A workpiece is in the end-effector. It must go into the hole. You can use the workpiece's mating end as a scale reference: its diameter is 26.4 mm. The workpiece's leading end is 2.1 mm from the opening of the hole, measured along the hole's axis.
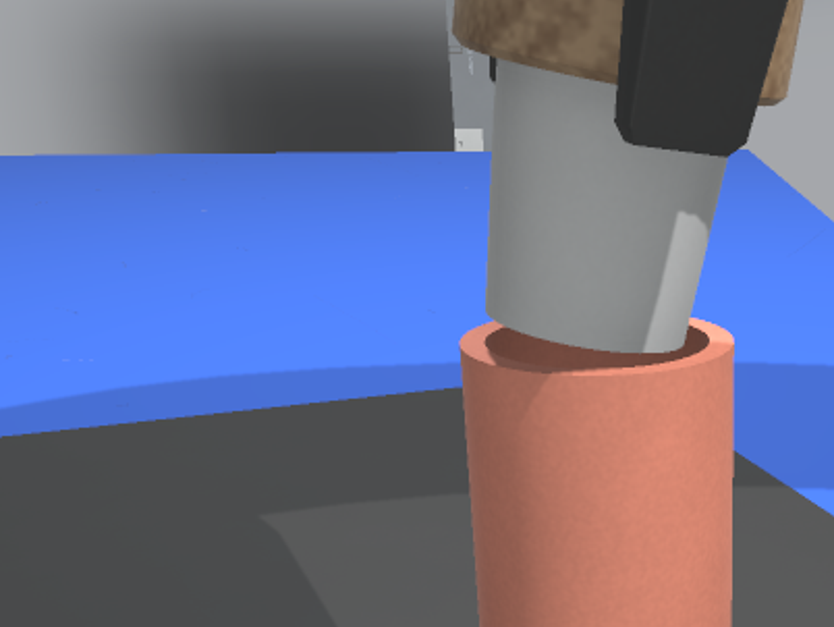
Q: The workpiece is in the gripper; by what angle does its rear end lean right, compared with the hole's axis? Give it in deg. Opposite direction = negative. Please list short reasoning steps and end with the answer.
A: Bottom at (585, 325)
20 mm back along its center line: (610, 147)
If it were straight, that would be at (579, 145)
The difference has a component of 30.6 px right
At about 8.97 px/mm, that's 30.6 / 8.97 = 3.4 mm
Its rear end leans asin(3.4 / 20) = 10° that way, so its bottom points left
Answer: 10
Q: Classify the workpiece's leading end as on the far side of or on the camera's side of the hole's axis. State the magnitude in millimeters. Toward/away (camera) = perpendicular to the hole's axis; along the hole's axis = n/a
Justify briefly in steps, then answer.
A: Bottom at (585, 325), hole at (597, 339)
Gap along the axis ≈ 2.1 mm
Pushed straight in, it lands at (586, 343)
Its miss has a component of 3.4 px towards the camera
Scale that way ≈ 2.06 px/mm
Offset = 3.4 / 2.06 = 1.7 mm
Answer: 1.7 mm to the camera's side
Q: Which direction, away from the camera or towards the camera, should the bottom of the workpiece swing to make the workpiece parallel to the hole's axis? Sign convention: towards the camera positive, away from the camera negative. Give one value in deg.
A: -1
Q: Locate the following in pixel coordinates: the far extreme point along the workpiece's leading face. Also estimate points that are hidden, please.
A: (584, 305)
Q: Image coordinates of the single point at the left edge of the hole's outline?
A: (484, 341)
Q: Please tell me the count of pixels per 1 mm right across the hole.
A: 8.4
